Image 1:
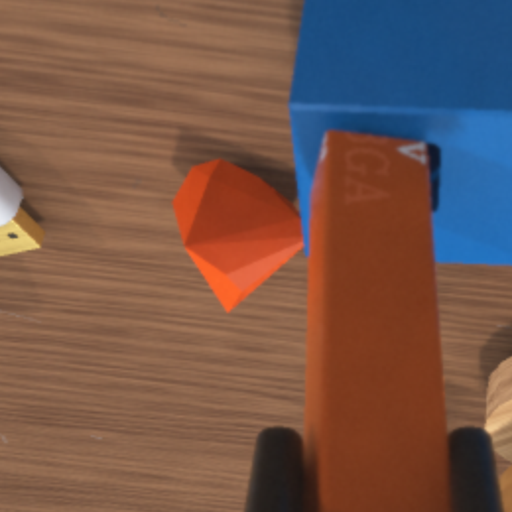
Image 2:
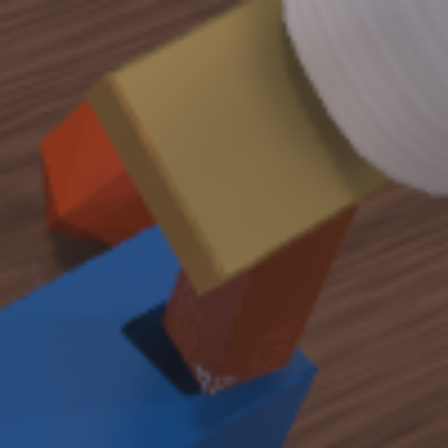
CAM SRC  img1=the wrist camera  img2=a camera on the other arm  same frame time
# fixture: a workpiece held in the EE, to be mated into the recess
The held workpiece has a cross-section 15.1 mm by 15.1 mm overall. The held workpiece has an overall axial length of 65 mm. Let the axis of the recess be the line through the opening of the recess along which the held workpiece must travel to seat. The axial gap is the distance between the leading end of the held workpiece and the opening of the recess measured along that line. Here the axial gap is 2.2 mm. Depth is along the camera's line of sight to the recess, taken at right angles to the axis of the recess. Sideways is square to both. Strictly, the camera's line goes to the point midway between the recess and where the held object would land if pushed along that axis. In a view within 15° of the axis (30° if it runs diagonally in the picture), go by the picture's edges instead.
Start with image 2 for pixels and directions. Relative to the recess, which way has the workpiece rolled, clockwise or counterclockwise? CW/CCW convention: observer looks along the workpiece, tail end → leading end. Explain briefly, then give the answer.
Across its leading end, its midline runs from (201, 306) to (249, 381)
Matched to the recess, that would run from (193, 310) to (257, 376)
So it's rolled about 13° clockwise
Answer: clockwise
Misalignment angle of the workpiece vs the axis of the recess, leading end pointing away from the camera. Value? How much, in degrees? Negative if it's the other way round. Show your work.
Leading end at (225, 343)
10 mm back along its center line: (239, 306)
If it were straight, that would be at (241, 302)
The difference has a component of 4.5 px closer to the camera
At about 4.95 px/mm, that's 4.5 / 4.95 = 0.9 mm
Its tail end leans asin(0.9 / 10) = 5° that way, so its leading end points farther from the camera
Answer: 5
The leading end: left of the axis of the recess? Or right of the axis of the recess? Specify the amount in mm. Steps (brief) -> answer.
Leading end at (225, 343), recess at (191, 340)
Gap along the axis ≈ 2.2 mm
Pushed straight in, it lands at (221, 351)
Its miss has a component of 32.5 px right
Scale that way ≈ 6.46 px/mm
Offset = 32.5 / 6.46 = 5.0 mm
Answer: right, 5.0 mm
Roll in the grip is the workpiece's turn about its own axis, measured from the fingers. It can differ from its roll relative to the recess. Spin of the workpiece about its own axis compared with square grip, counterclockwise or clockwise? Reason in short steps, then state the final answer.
Across its leading end, its midline runs from (201, 306) to (249, 381)
Square in the fingers, that would run from (193, 310) to (257, 377)
So it's rolled about 12° clockwise
Answer: clockwise
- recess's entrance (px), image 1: (385, 178)
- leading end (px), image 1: (367, 169)
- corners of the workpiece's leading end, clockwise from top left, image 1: (326, 127), (428, 141), (405, 208), (309, 197)
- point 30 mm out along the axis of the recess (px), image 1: (373, 345)
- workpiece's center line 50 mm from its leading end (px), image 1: (373, 474)
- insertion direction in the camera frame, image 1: [0.06, -0.79, 0.61]
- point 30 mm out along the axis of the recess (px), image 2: (239, 210)
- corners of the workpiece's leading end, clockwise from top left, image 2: (159, 321), (243, 291), (291, 365), (206, 397)
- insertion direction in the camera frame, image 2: [-0.08, 0.56, 0.83]
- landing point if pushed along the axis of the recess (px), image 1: (368, 159)
